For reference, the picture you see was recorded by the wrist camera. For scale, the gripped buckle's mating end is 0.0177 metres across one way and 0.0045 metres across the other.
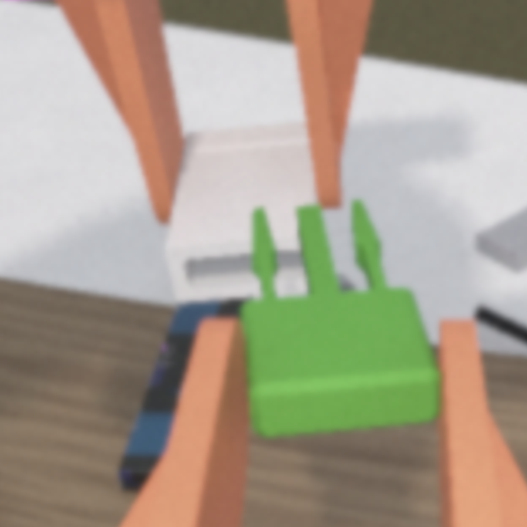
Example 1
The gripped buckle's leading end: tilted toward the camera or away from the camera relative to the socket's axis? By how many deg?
8° away
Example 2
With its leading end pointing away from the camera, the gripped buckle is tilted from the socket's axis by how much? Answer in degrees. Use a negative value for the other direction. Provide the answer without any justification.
8
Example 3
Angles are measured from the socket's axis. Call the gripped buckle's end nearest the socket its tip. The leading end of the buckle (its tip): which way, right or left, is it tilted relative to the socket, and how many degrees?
Left, 5°
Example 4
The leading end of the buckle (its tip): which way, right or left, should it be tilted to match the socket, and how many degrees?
Right, 5°
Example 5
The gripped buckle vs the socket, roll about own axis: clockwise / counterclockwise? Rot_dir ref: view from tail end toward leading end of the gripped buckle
clockwise
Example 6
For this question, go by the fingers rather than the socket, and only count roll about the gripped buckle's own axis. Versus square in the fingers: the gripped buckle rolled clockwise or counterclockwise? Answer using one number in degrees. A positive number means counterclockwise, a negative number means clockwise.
0
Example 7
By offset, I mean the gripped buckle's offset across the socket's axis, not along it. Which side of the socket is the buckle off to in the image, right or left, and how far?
Right, 9.3 mm
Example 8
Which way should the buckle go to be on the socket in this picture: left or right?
left
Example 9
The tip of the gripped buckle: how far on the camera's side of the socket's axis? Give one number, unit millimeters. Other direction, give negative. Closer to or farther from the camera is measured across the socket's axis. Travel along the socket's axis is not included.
18.4
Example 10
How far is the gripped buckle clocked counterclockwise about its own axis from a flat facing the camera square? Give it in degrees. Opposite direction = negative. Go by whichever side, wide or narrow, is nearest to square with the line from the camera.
-8
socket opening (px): [244, 269]
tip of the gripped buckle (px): [308, 217]
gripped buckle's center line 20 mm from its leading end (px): [322, 285]
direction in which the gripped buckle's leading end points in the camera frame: [-0.16, -0.38, 0.91]
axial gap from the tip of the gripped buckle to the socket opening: 11.5 mm
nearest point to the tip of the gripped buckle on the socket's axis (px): [241, 313]
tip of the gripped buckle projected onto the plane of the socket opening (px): [308, 174]
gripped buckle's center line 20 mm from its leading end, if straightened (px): [307, 302]
